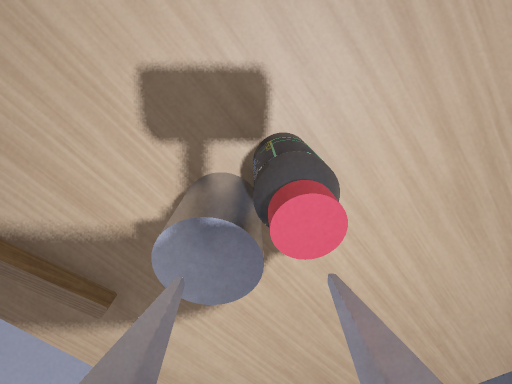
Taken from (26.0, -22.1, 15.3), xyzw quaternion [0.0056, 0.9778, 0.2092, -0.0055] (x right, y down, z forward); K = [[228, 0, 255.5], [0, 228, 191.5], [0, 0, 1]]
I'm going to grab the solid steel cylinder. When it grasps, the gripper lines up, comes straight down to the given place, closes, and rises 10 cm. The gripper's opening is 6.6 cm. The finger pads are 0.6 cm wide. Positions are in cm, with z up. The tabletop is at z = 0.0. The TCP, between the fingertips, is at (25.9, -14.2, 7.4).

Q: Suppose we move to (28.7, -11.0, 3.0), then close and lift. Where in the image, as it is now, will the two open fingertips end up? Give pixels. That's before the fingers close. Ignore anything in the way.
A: (168, 267) and (263, 265)

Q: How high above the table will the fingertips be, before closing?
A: 3.0 cm

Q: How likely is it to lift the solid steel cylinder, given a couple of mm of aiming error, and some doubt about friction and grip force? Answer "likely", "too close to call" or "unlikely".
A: unlikely
